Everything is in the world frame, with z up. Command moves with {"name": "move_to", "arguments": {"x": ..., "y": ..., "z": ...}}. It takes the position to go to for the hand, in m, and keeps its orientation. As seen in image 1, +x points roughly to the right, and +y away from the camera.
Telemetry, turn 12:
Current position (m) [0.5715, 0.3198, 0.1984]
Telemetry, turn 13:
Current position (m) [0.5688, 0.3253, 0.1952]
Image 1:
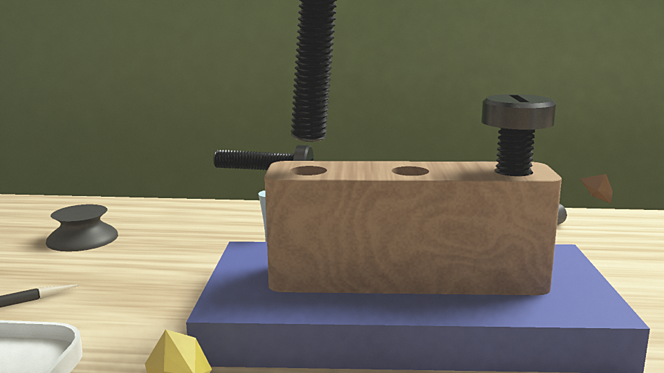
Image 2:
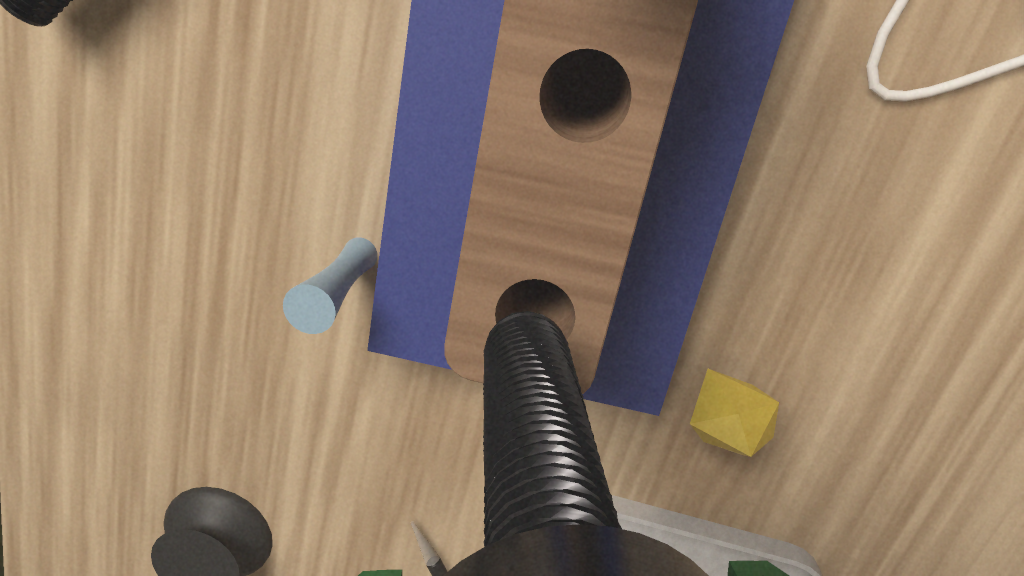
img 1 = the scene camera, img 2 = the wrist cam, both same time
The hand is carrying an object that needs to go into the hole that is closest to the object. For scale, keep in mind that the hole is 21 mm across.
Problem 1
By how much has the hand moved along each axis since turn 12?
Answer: [-0.0027, 0.0055, -0.0032]
